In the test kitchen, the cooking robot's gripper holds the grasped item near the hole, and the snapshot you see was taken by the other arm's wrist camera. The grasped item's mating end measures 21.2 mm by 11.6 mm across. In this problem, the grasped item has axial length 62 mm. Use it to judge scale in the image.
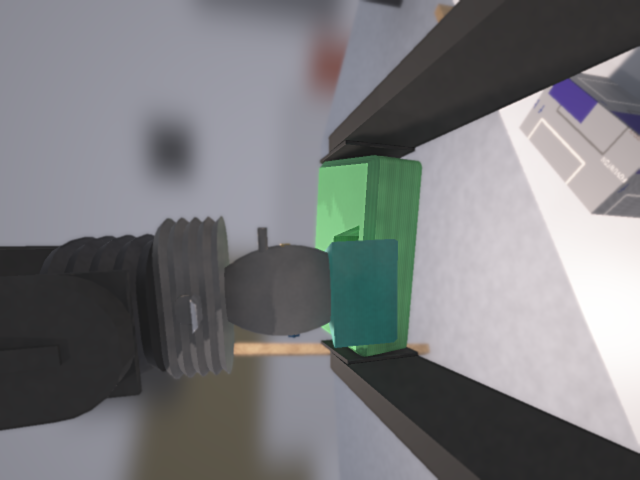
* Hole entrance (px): [344, 263]
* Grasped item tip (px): [388, 283]
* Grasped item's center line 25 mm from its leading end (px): [270, 291]
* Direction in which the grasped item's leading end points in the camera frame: [0.99, -0.05, 0.13]
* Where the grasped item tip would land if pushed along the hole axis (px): [399, 282]

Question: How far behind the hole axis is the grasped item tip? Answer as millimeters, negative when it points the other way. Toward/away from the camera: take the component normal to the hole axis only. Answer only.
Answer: -21.5

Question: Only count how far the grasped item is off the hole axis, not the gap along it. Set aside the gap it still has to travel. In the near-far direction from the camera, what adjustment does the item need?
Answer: Move it farther from the camera.

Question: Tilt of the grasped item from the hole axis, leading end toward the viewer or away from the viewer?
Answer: Toward

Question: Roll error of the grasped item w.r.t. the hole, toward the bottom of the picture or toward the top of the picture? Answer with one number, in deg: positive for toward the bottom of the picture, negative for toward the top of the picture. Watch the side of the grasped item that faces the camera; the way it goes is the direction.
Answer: 0
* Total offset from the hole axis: 22.2 mm
